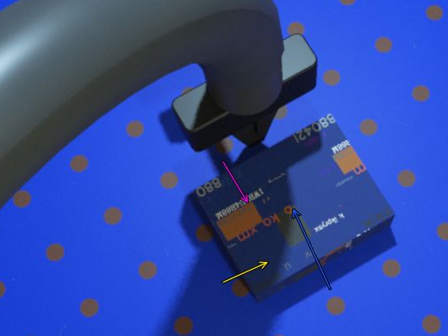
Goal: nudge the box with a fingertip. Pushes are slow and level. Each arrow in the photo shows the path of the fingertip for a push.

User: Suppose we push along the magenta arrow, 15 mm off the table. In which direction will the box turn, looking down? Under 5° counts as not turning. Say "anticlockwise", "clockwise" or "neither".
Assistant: anticlockwise
